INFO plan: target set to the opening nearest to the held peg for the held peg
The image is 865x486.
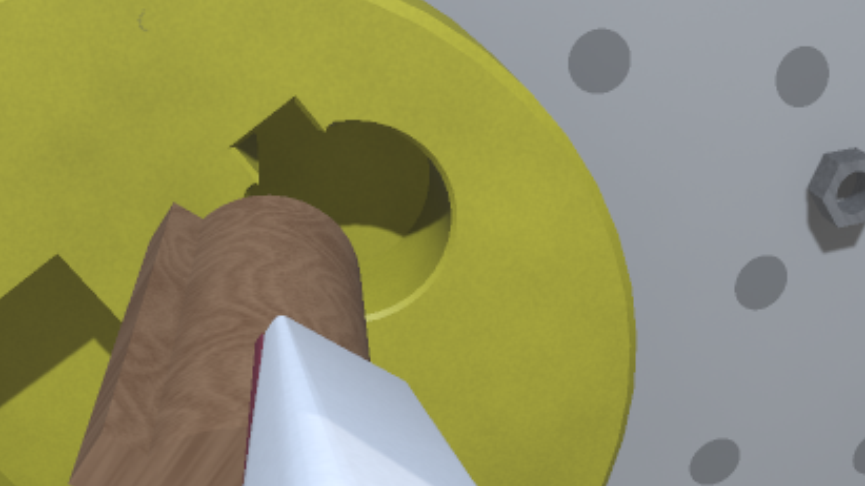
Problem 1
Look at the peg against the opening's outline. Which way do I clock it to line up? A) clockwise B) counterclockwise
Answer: A
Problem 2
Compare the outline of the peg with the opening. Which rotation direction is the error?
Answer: Counterclockwise
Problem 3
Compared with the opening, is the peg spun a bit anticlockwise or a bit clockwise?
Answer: anticlockwise
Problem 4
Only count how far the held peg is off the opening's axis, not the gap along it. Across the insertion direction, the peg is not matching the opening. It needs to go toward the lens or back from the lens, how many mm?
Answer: Toward the lens, 5.5 mm.
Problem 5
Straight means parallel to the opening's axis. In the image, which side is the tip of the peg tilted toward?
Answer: Right
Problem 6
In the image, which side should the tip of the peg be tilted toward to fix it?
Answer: Left
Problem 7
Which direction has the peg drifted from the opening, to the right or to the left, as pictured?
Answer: It has drifted to the left.
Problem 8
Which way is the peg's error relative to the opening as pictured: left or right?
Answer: Left
